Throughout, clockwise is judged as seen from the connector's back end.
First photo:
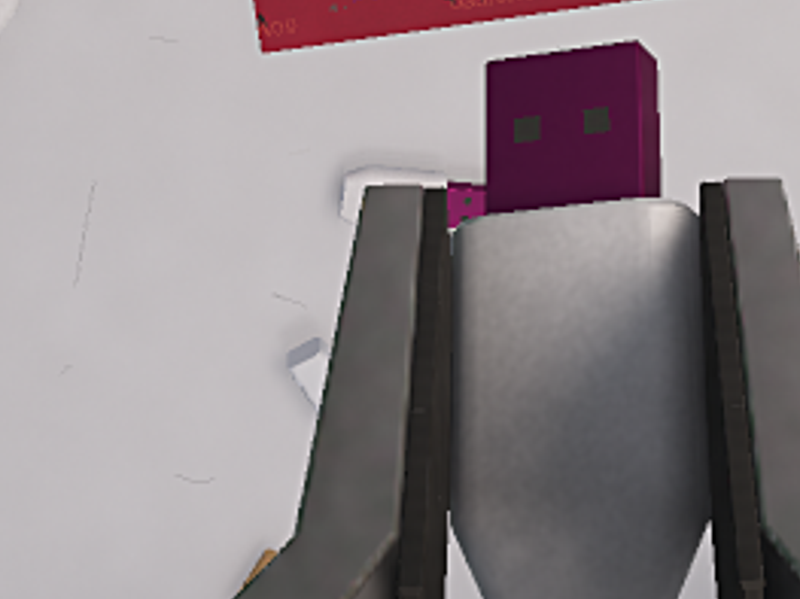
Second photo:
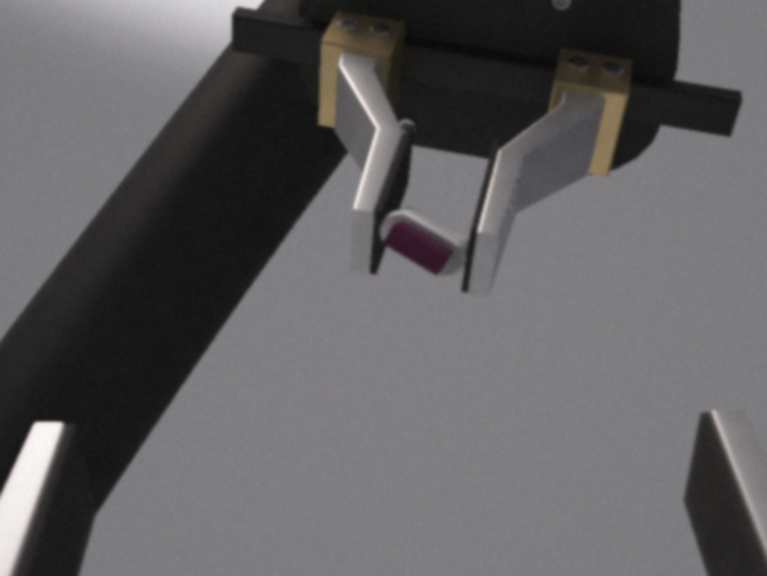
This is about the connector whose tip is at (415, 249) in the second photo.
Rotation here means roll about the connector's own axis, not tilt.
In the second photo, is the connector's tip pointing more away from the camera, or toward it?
Toward
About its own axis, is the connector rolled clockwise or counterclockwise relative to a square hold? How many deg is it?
20° counterclockwise
